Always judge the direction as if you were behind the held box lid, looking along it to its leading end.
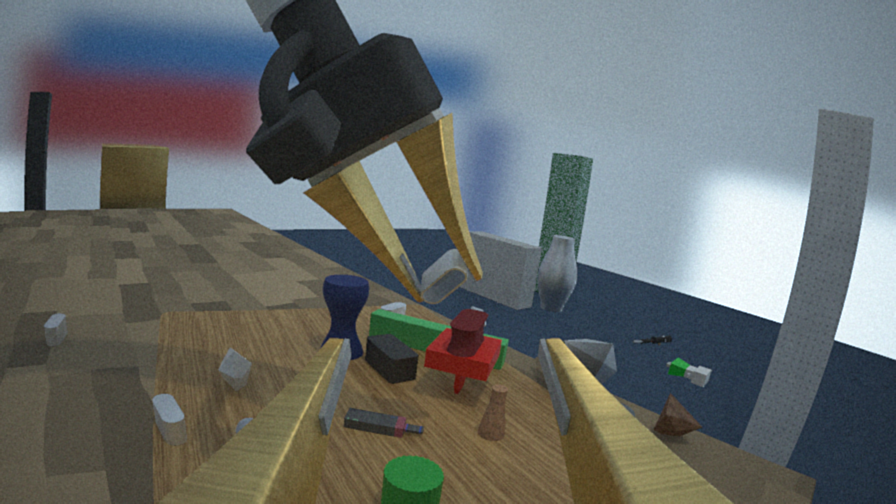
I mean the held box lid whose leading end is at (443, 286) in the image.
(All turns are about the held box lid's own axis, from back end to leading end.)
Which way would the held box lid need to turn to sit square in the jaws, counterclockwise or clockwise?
Counterclockwise

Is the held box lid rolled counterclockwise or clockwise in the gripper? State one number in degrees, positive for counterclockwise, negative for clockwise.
-21
